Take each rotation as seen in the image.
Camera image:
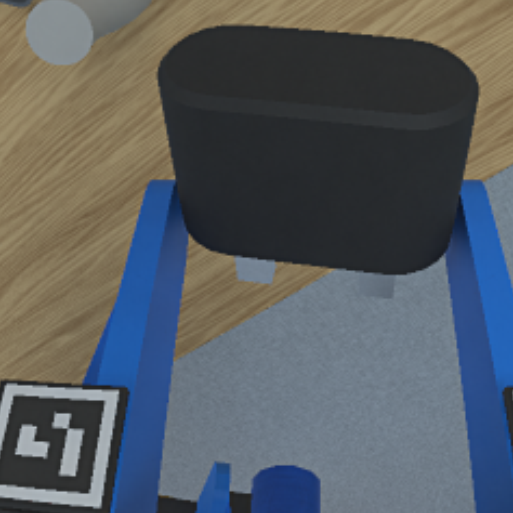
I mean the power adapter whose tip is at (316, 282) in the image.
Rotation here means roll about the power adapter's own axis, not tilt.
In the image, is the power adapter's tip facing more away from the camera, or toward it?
Away

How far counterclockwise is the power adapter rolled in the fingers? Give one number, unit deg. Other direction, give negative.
-9
